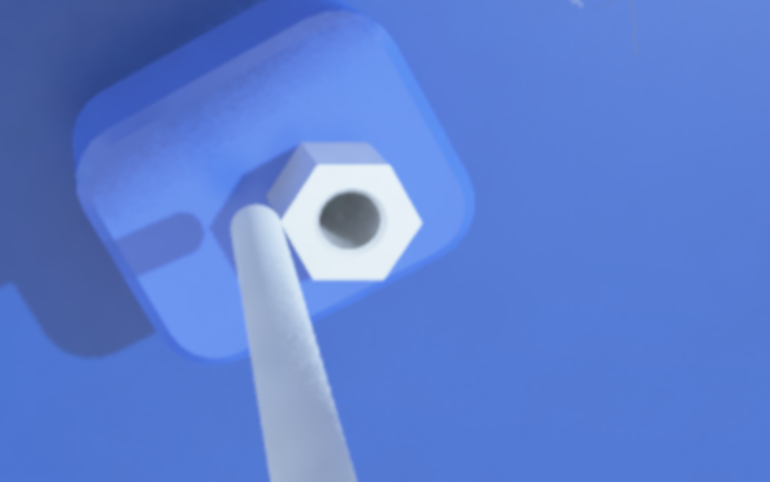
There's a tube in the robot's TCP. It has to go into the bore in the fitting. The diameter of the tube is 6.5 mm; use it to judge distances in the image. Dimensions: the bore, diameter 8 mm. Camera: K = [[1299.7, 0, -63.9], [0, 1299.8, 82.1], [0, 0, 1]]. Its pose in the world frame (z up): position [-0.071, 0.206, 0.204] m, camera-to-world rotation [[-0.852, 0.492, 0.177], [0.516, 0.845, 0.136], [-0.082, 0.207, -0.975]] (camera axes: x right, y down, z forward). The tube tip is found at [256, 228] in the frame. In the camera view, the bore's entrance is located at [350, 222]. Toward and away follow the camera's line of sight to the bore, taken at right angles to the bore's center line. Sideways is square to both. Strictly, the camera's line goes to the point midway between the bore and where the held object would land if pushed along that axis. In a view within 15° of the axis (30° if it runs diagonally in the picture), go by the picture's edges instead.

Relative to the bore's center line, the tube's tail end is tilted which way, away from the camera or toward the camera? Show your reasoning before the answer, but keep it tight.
Tip at [256, 228]
50 mm back along its center line: [289, 378]
If it were straight, that would be at [339, 397]
The difference has a component of 38.4 px toward the camera
At about 10.04 px/mm, that's 38.4 / 10.04 = 3.8 mm
Its tail end leans asin(3.8 / 50) = 4° that way, so its tip points away from the camera
=> Toward

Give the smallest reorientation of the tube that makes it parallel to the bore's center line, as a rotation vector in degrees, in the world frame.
[-4, -4, 0]

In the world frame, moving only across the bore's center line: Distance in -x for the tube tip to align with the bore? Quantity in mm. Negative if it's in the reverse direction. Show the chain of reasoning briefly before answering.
Move right ≈ 10.8 mm, along [-1.00, -0.03, 0.00]
Move away from the camera ≈ 5.8 mm, along [-0.03, 1.00, 0.00]
x: 10.8 × -1.0 + 5.8 × -0.03 = -11.0 mm
=> 11.0

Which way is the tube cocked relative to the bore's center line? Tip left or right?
Right

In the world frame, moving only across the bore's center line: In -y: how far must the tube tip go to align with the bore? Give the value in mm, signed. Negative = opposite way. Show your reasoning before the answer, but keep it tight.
Move right ≈ 10.8 mm, along [-1.00, -0.03, 0.00]
Move away from the camera ≈ 5.8 mm, along [-0.03, 1.00, 0.00]
y: 10.8 × -0.03 + 5.8 × 1.0 = 5.5 mm
=> -5.5

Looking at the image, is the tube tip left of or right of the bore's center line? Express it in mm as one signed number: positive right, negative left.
-10.8
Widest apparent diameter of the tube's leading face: 50 px
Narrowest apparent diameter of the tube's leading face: 47 px
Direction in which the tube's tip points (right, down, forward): [0.17, -0.17, 0.97]
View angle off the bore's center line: 22 deg
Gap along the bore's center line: 0.5 mm
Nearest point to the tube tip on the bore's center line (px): [351, 223]
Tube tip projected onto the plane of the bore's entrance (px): [255, 227]
